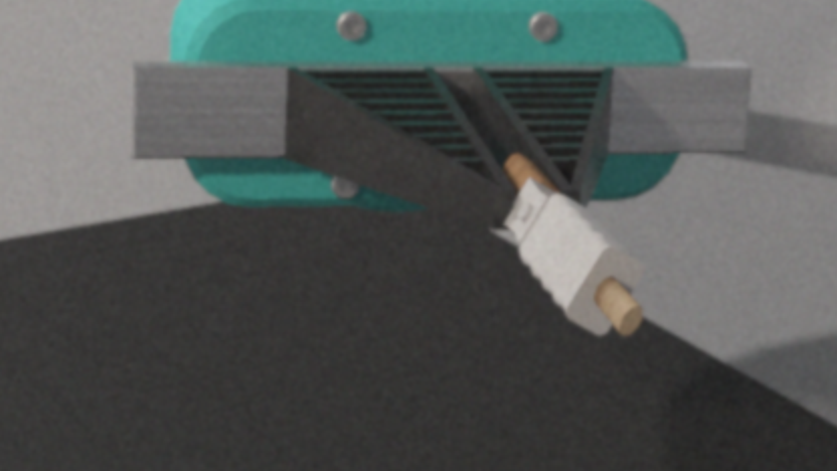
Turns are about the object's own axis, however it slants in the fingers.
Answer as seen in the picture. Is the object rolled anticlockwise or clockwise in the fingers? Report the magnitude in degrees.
30 deg clockwise
